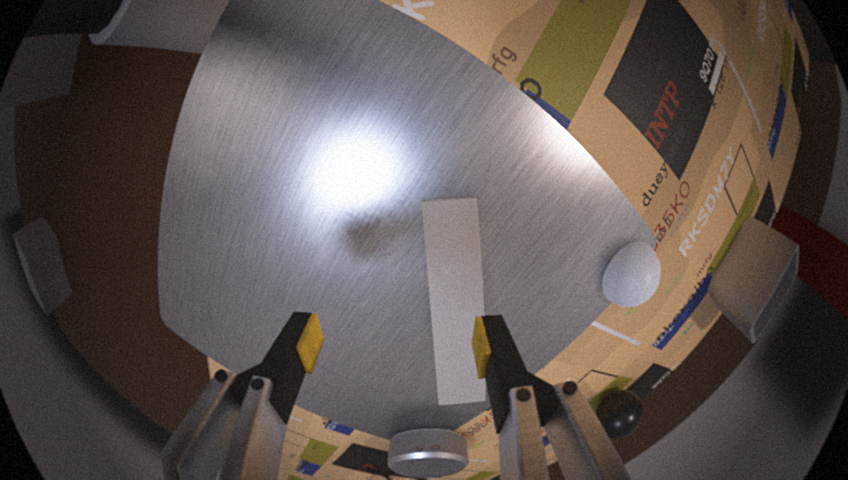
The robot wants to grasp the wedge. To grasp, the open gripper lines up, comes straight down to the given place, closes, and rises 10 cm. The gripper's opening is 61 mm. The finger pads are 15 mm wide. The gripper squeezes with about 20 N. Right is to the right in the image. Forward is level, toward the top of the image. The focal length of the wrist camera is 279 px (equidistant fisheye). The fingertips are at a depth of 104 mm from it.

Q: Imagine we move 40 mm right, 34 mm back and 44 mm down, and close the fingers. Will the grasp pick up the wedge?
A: Yes.

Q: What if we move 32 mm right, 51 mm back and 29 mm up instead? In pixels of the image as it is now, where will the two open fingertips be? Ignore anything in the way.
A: (402, 449) and (533, 439)

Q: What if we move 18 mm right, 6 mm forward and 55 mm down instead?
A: (380, 252) and (491, 252)
